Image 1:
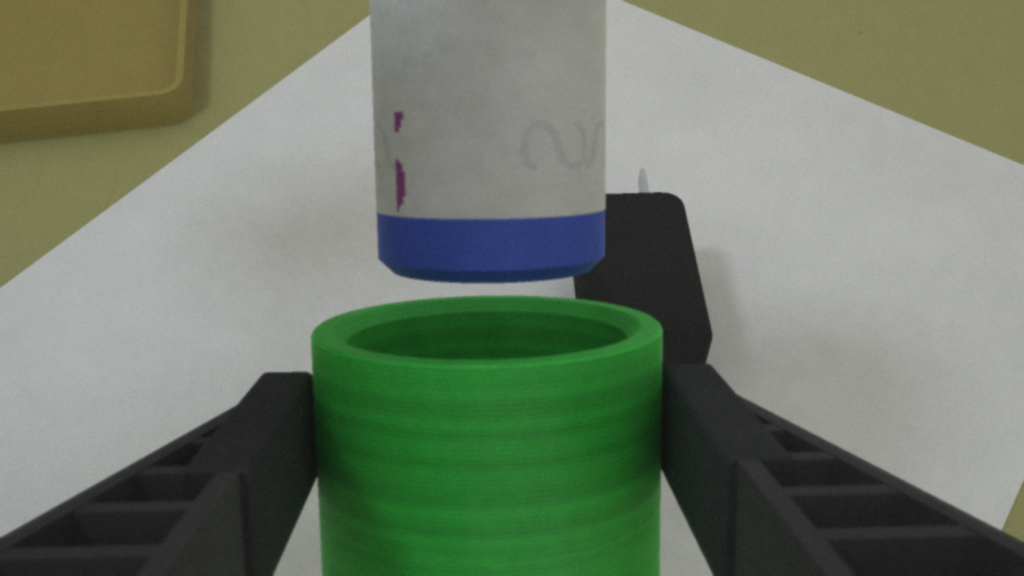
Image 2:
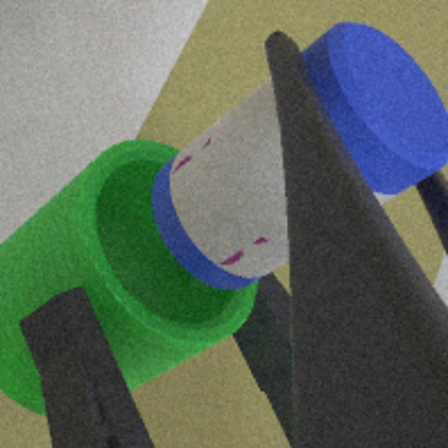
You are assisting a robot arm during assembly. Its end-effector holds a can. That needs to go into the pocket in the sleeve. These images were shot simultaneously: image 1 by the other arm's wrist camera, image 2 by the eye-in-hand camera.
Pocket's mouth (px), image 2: (175, 233)
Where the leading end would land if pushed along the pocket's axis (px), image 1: (492, 326)
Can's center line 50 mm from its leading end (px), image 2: (366, 109)
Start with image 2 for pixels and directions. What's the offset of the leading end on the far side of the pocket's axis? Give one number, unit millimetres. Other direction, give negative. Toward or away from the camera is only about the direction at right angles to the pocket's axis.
0
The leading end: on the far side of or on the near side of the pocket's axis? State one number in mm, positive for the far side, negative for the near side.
0
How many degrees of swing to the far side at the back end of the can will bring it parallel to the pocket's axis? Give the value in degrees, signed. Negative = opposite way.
-0.2
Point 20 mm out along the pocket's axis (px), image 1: (484, 190)
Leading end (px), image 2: (205, 224)
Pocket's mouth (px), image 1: (487, 324)
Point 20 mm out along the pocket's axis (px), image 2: (229, 194)
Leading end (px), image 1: (491, 268)
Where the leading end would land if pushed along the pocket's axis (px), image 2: (182, 240)
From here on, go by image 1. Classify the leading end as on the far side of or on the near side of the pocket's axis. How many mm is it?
Near side, 2 mm
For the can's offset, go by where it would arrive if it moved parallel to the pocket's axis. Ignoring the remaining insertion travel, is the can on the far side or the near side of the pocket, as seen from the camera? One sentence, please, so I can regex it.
It is on the near side.
